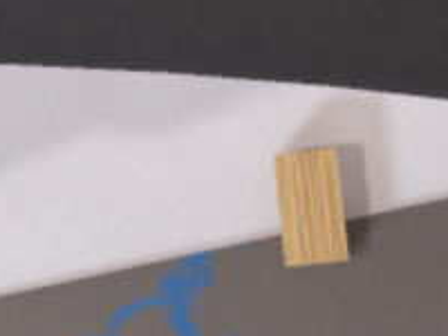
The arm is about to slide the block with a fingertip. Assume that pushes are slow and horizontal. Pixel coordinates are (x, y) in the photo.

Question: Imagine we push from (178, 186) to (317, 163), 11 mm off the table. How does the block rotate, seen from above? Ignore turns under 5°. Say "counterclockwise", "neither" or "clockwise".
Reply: clockwise
